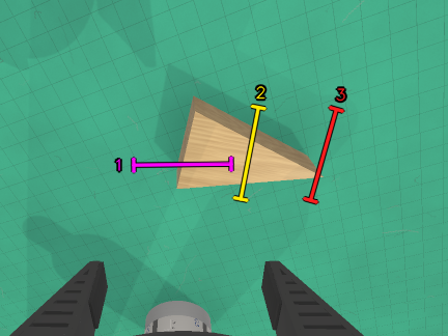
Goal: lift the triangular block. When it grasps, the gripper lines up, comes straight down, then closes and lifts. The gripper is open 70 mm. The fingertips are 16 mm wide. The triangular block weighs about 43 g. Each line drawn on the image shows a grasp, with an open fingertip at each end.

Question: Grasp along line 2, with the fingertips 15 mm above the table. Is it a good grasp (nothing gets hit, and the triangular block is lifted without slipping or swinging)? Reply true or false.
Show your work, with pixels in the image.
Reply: Open fingertips: (240, 199) and (258, 107)
Way in: clear.
The fingers overlap it by 14 mm from their tips.
Width at the pads: 32 mm
Once gripped, the pads press on it about 15° from head-on.
Weight: about 43 g
Center of mass: (229, 150), 14 mm horizontally from the middle of where it's gripped
The pads can hold that.
Answer: true
